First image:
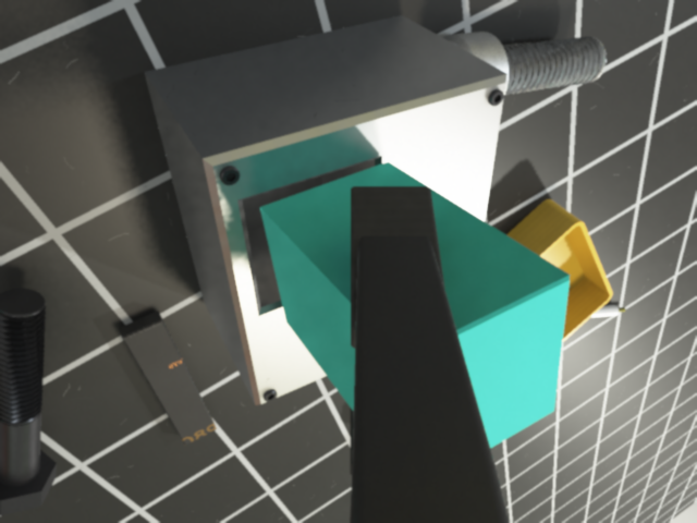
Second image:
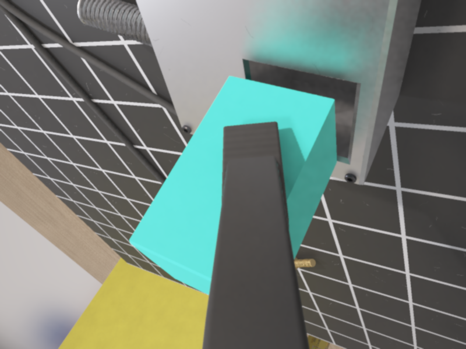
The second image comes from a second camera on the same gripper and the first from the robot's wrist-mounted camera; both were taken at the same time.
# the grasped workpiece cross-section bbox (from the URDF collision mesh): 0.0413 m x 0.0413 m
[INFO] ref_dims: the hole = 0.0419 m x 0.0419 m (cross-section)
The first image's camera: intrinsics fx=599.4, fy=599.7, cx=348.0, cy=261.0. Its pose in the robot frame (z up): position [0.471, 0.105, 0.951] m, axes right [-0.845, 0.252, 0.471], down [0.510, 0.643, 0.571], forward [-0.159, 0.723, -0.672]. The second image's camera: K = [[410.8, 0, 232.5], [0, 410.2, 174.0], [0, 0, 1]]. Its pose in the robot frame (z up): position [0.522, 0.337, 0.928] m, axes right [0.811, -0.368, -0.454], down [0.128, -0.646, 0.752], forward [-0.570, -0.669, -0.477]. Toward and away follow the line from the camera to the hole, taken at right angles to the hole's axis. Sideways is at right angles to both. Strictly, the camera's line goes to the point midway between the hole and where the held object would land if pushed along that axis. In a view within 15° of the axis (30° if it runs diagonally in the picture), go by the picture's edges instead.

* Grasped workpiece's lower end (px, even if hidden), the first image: [335, 242]
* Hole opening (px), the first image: [318, 239]
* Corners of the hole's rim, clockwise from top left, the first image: [244, 203], [377, 161], [376, 267], [262, 311]
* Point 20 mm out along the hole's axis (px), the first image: [348, 277]
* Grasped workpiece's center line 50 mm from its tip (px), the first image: [430, 332]
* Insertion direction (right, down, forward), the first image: [-0.47, -0.57, 0.67]
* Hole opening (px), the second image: [299, 114]
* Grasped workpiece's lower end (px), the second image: [286, 120]
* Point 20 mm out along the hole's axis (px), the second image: [279, 150]
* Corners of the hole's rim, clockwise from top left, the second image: [246, 63], [355, 86], [346, 161], [257, 136]
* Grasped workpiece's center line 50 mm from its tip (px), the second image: [231, 228]
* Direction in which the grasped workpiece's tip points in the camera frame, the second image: [0.45, -0.82, 0.36]
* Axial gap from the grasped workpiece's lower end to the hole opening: 4.3 mm
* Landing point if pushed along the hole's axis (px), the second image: [290, 112]
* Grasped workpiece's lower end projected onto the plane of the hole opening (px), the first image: [328, 235]

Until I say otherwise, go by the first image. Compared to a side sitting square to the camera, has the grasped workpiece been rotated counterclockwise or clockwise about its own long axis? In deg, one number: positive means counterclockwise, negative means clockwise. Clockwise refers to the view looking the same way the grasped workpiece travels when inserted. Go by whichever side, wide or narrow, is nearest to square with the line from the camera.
-31.4

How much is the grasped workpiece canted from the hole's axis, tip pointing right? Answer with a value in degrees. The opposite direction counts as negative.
-4.5

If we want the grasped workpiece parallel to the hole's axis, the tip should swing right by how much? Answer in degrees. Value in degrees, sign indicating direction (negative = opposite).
4.5

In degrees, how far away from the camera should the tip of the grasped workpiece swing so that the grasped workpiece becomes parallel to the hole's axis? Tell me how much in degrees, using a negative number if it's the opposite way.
-6.7

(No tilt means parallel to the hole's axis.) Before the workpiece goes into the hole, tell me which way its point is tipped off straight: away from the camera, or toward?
Away

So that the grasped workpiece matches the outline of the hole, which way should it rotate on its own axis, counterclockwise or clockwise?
Clockwise

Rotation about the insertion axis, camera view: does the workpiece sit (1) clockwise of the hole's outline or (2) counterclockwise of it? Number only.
2

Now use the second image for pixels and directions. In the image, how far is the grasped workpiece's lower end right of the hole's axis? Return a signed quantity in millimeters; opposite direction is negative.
-3.4
